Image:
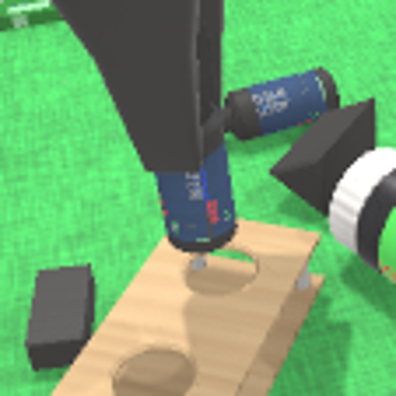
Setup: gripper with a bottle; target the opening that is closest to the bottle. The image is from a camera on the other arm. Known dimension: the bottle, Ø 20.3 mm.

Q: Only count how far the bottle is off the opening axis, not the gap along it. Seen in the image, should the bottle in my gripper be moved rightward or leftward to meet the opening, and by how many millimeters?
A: Rightward, 3.1 mm

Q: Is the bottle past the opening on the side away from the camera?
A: No
